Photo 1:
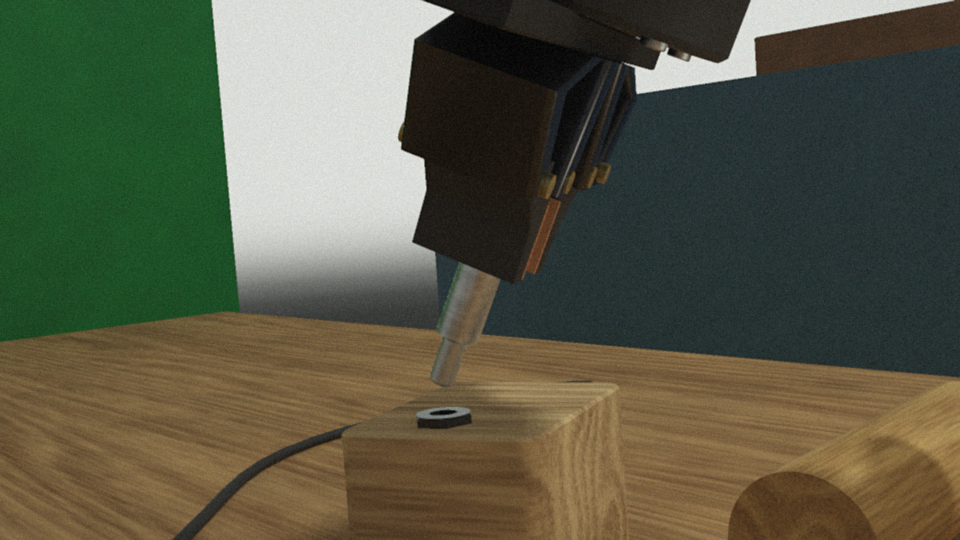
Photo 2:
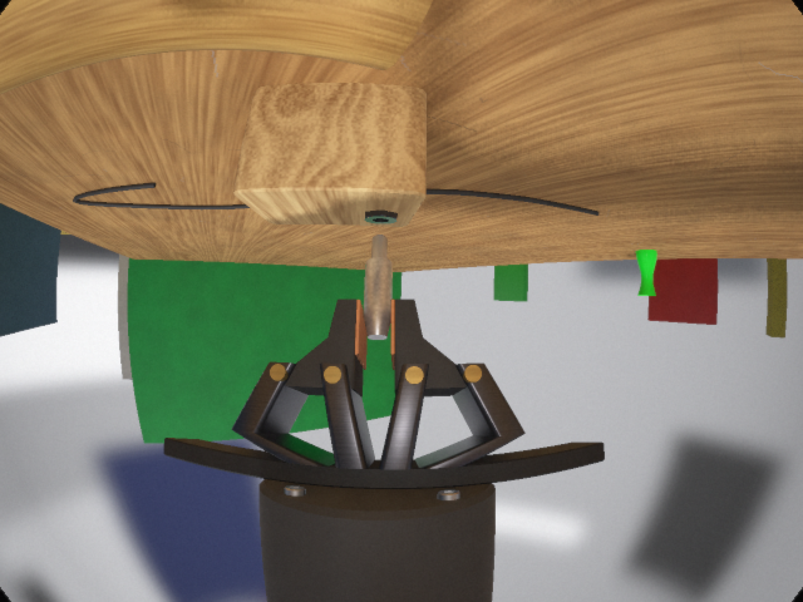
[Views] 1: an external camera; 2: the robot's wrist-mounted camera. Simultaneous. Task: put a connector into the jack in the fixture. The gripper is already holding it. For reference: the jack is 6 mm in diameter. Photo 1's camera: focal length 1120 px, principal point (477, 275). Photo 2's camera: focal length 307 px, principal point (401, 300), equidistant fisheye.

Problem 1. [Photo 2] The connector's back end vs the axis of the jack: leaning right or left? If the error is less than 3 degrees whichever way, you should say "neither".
neither

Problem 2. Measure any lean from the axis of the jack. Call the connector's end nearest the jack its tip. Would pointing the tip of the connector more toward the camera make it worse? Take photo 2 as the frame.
No

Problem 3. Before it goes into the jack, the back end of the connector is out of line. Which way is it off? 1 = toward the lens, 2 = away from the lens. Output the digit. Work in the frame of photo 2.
1
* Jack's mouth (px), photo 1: (443, 412)
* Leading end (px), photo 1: (440, 383)
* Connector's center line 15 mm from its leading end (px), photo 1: (463, 318)
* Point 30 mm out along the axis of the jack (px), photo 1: (432, 271)
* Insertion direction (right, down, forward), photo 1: [0.07, 0.99, 0.08]
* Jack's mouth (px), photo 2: (380, 220)
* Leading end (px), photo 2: (379, 237)
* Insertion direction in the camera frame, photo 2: [0.03, -1.00, -0.02]
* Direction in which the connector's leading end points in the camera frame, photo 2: [-0.01, -0.92, 0.40]
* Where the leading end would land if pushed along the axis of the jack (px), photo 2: (380, 220)
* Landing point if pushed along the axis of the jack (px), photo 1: (442, 412)
